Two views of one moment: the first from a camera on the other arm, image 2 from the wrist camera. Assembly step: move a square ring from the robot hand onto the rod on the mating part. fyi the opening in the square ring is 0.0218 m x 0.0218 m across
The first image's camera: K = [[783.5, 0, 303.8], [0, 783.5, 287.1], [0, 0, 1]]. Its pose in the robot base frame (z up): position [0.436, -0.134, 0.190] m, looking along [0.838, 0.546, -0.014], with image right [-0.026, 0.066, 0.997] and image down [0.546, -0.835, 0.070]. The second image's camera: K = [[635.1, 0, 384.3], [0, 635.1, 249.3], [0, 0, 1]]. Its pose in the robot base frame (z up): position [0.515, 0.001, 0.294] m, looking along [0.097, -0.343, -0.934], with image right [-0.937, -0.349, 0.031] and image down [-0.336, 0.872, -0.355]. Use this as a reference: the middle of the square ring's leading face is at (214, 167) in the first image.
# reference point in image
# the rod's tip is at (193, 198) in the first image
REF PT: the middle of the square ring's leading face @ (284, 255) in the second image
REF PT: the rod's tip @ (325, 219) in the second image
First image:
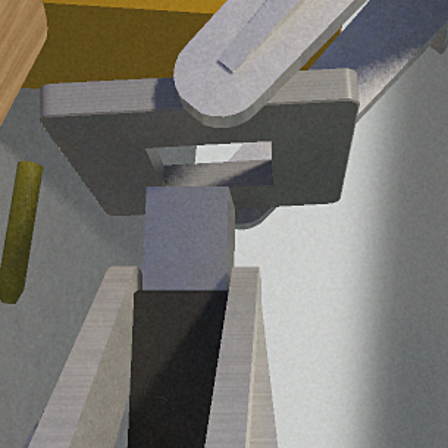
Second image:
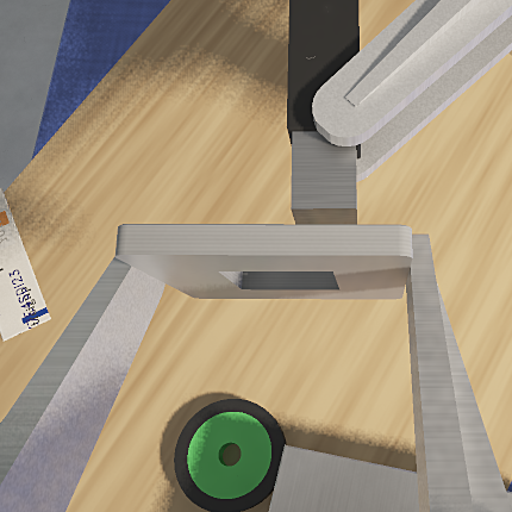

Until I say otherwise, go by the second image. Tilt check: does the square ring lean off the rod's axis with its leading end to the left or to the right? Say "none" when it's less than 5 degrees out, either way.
none

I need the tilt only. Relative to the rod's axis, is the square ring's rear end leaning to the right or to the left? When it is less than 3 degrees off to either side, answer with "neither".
neither

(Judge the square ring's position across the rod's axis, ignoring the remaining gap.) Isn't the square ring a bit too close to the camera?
Yes

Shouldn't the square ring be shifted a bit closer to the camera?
No

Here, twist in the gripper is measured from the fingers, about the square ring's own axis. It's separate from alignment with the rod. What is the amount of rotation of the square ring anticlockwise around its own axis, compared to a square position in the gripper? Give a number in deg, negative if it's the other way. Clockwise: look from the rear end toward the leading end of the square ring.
0

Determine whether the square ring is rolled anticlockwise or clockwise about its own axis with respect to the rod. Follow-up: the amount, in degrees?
anticlockwise, 1 degree

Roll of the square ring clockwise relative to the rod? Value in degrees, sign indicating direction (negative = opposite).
-1

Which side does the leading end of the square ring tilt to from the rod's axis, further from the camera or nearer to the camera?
nearer

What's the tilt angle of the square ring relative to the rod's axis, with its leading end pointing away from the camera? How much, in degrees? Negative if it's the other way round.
-4
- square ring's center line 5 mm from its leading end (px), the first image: (212, 142)
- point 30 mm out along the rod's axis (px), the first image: (197, 40)
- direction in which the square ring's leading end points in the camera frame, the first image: [0.07, 0.97, -0.22]
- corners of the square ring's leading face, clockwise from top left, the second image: (112, 223), (412, 224), (401, 277), (196, 276)
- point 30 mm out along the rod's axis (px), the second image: (325, 359)
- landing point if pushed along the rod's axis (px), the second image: (285, 216)
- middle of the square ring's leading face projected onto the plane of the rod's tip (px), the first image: (213, 212)
